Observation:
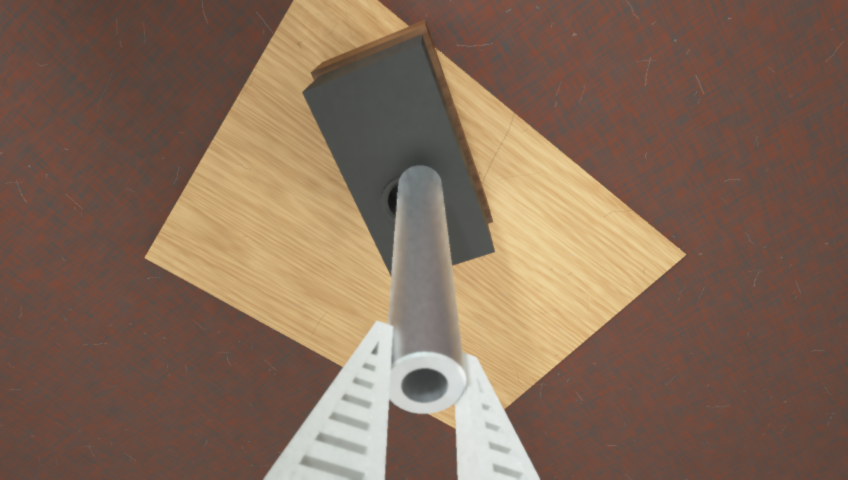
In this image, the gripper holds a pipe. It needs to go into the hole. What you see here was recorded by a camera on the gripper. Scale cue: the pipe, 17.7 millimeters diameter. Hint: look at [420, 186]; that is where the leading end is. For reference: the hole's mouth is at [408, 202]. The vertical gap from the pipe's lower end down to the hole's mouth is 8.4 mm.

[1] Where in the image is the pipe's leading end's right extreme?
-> [441, 186]
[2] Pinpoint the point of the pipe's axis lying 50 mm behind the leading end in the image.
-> [421, 247]
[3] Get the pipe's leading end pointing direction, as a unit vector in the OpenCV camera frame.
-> [-0.02, -0.48, 0.88]
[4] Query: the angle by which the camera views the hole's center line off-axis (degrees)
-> 24°
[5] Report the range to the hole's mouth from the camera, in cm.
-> 21.4 cm
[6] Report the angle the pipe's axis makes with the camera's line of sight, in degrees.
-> 23°
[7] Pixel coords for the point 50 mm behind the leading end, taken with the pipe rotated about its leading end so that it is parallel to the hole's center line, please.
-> [419, 246]
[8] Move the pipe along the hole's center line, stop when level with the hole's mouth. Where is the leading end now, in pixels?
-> [420, 178]
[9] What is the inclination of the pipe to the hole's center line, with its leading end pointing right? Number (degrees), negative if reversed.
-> -1
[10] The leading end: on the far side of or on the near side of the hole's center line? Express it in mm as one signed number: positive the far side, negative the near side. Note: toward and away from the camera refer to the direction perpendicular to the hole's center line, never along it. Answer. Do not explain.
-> -11.3
